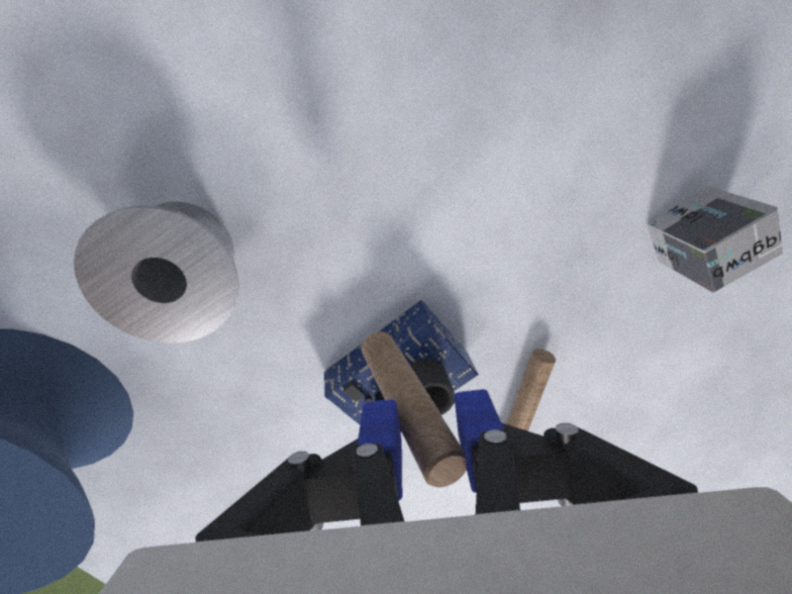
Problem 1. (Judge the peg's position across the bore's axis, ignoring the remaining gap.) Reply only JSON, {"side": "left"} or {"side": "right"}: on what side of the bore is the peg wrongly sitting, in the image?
{"side": "left"}
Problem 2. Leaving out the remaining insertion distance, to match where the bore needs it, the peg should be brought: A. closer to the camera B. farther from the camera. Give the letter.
B
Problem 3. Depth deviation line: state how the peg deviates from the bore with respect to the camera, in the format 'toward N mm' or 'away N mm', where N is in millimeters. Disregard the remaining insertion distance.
toward 37 mm
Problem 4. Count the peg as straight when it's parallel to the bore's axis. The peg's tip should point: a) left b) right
b
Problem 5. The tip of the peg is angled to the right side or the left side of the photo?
It is angled to the left side.
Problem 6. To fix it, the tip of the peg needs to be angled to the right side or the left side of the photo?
It needs to be angled to the right side.
